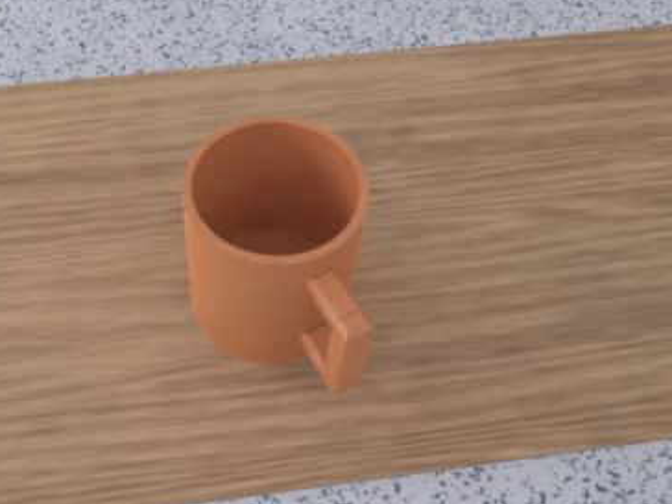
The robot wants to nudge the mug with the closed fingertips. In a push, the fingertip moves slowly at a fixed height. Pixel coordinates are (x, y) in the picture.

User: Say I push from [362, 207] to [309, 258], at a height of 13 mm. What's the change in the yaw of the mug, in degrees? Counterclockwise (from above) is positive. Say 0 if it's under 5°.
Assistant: 0
